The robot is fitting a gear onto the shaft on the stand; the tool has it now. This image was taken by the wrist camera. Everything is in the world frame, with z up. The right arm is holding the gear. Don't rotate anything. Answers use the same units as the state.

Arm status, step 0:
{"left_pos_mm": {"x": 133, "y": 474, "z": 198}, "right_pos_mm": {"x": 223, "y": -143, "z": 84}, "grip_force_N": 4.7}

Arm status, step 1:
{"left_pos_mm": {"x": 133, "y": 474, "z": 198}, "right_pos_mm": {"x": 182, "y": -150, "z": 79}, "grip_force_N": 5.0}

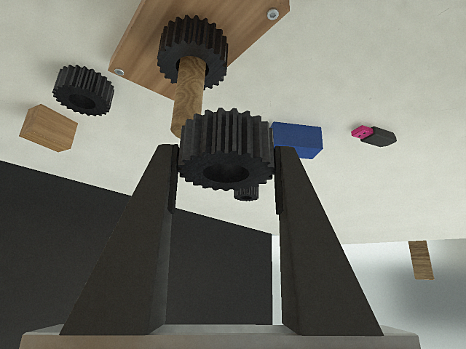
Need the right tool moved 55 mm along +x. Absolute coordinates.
{"x": 237, "y": -150, "z": 79}
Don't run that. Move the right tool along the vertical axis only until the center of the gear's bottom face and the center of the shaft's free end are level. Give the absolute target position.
{"x": 182, "y": -150, "z": 69}
